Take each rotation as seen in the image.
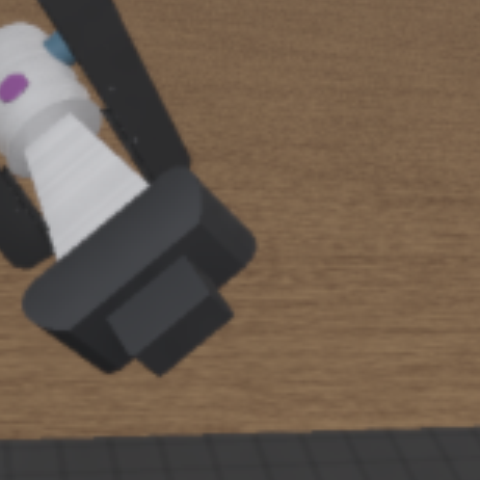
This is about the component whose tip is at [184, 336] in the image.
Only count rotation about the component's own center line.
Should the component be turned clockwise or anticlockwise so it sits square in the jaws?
clockwise

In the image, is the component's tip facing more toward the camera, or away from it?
toward
